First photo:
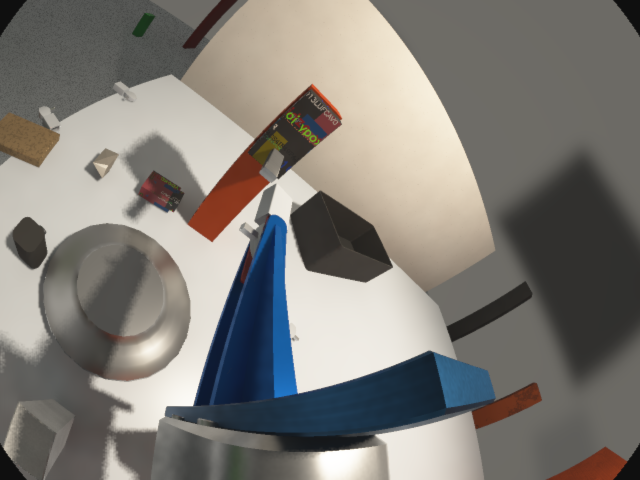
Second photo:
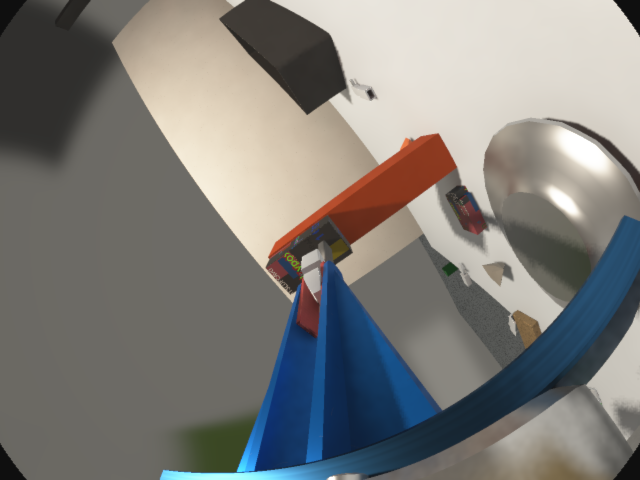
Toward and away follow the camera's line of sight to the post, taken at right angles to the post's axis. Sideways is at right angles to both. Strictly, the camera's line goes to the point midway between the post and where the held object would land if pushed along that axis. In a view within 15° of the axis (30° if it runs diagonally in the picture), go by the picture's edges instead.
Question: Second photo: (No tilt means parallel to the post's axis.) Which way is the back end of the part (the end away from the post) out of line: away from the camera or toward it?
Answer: Toward it
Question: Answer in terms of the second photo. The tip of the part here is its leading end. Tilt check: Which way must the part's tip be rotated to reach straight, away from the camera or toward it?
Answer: The tip must be rotated 9° toward the camera.
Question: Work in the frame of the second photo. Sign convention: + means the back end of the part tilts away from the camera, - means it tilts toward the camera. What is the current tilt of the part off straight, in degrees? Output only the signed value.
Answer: -9
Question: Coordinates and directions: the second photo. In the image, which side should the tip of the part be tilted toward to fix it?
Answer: Right
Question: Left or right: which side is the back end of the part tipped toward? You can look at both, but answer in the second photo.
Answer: Right
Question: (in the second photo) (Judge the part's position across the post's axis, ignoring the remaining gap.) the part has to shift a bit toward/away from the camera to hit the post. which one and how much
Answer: away, 8.5 mm
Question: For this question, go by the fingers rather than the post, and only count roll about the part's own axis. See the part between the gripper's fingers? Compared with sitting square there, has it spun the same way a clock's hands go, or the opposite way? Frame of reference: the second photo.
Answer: It has spun the same way as a clock's hands, by 15°.
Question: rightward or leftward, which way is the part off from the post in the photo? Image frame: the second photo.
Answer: leftward
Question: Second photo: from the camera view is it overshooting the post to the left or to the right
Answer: to the left
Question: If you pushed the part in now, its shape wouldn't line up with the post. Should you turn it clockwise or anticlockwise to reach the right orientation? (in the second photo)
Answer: Turn it anticlockwise.
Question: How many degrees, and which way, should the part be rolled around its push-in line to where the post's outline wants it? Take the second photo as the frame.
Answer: 10° counterclockwise.
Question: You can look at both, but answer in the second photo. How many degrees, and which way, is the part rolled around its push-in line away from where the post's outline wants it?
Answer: 10° clockwise.
